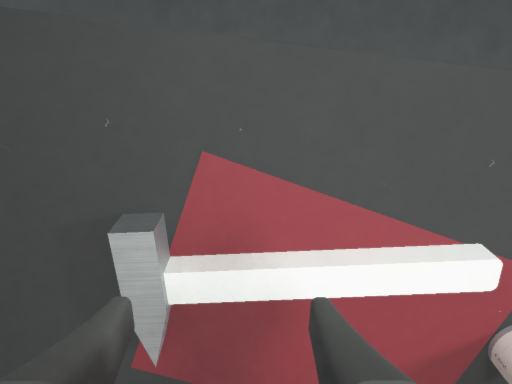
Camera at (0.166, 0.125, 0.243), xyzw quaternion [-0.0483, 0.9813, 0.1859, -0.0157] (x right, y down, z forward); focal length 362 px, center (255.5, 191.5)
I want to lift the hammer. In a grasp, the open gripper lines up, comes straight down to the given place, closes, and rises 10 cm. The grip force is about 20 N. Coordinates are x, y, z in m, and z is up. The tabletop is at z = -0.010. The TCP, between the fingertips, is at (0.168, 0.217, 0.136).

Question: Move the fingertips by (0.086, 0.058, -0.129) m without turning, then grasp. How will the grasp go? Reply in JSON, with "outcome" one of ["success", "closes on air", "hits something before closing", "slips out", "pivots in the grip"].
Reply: {"outcome": "hits something before closing"}

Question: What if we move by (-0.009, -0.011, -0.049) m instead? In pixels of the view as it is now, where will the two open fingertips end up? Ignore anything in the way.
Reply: (181, 229) and (315, 230)

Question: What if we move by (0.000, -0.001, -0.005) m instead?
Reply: (137, 304) and (307, 305)

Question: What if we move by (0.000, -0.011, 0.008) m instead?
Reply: (125, 303) and (318, 304)

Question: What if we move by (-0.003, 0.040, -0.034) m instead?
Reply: (162, 333) and (293, 333)
